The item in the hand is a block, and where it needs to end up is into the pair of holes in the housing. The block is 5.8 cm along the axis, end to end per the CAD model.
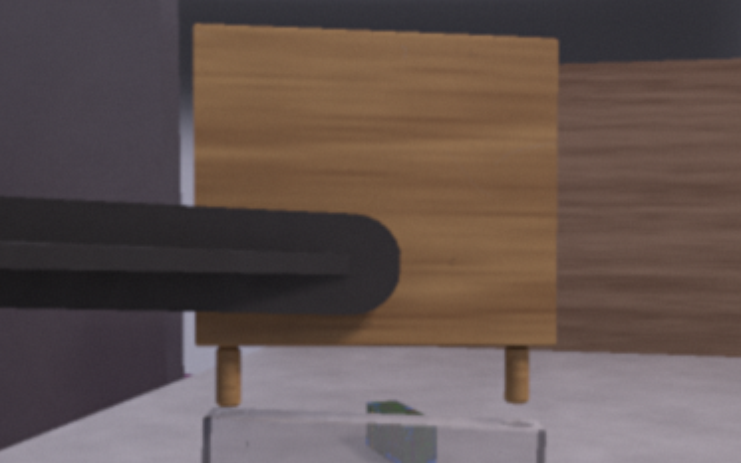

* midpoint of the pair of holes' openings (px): [374, 418]
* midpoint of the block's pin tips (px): [375, 404]
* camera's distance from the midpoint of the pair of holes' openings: 16.6 cm
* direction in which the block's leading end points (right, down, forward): [0.00, 1.00, 0.03]
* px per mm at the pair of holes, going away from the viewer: 1.2
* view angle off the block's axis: 85°
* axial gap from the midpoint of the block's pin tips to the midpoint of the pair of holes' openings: 2.9 mm
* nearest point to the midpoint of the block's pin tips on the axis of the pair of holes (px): [375, 400]
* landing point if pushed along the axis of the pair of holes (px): [374, 423]
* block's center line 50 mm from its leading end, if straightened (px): [387, 85]

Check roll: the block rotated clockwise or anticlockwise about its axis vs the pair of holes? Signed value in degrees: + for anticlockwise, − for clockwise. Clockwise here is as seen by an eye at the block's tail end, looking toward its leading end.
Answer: 9

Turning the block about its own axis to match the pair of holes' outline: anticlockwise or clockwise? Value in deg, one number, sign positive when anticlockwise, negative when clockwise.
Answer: -9

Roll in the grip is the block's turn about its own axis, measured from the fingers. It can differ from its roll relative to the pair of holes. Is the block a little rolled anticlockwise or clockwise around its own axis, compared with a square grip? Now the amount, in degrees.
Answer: clockwise, 2°

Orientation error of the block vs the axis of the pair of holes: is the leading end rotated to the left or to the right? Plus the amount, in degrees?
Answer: right, 2°

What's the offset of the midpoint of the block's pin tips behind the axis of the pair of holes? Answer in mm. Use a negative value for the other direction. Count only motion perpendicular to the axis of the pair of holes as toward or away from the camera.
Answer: -4.1

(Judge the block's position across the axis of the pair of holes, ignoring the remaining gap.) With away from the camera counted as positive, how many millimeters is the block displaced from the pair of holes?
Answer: -4.1 mm

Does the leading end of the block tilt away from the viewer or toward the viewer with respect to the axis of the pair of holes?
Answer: toward

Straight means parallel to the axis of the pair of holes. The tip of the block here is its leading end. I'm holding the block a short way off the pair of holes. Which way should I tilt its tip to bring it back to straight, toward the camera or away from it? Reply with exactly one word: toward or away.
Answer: away
